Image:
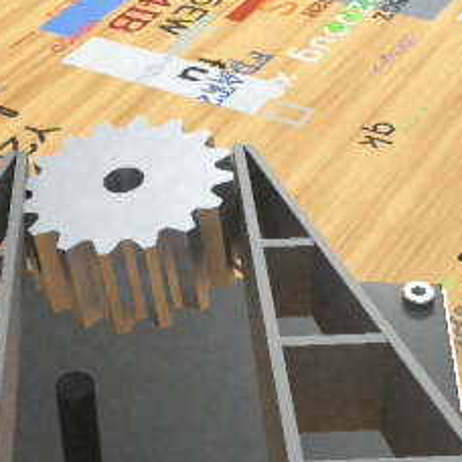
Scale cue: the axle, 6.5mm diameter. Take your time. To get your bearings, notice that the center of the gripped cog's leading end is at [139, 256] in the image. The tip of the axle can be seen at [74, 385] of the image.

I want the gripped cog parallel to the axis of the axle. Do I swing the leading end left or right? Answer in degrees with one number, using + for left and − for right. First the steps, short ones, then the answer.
Leading end at [139, 256]
10 mm back along its center line: [129, 208]
If it were straight, that would be at [136, 207]
The difference has a component of 6.6 px left
At about 6.16 px/mm, that's 6.6 / 6.16 = 1.1 mm
Its rear end leans asin(1.1 / 10) = 6° that way, so its leading end points right
Final answer: +6

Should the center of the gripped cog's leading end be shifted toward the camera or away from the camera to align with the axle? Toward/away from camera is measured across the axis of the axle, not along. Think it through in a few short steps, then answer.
Leading end at [139, 256], axle at [74, 385]
Gap along the axis ≈ 16.3 mm
Pushed straight on, it lands at [145, 330]
Its miss has a component of 47.3 px away from the camera
Scale that way ≈ 4.28 px/mm
Offset = 47.3 / 4.28 = 11.1 mm
Final answer: toward

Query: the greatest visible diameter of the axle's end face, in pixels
40 px

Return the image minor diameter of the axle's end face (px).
29 px

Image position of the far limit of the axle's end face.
[74, 371]

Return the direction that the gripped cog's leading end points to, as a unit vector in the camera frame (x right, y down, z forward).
[0.16, 0.87, 0.47]

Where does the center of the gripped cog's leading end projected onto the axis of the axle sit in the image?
[66, 309]
